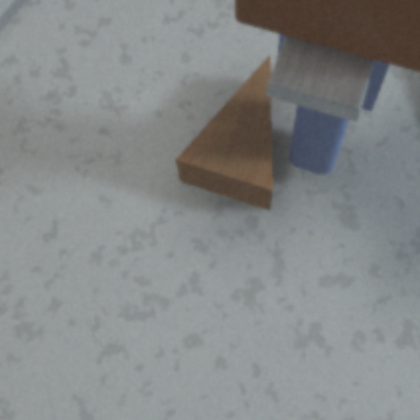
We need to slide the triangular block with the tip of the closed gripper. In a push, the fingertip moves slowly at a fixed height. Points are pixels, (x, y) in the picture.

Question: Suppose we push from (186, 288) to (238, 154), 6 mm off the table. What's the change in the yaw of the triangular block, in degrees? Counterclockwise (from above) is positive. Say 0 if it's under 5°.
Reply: 0
